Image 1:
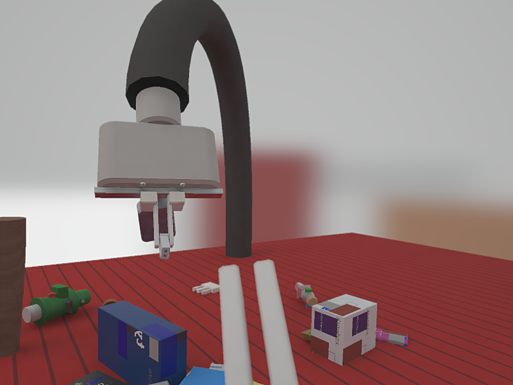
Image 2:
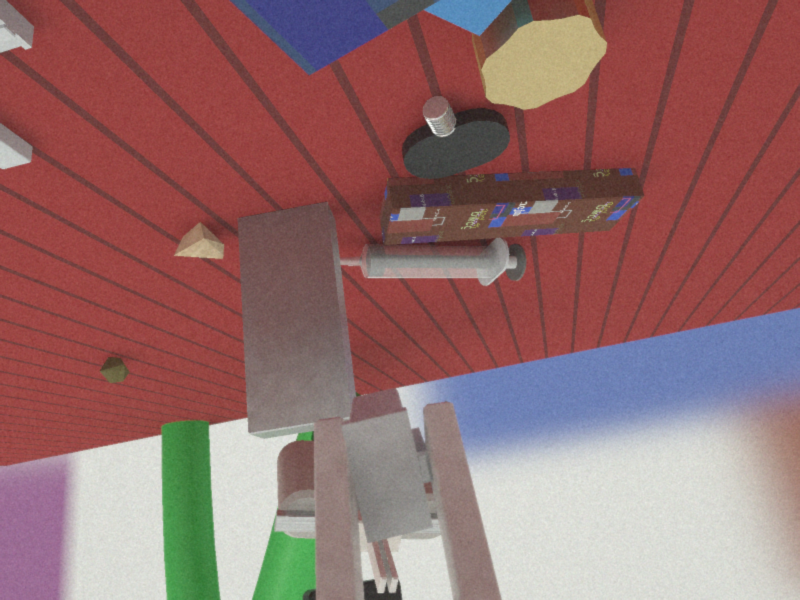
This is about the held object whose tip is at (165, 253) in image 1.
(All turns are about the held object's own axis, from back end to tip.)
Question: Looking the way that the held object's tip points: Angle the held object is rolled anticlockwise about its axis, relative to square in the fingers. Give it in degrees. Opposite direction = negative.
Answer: 5

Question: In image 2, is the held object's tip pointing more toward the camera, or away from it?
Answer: Away
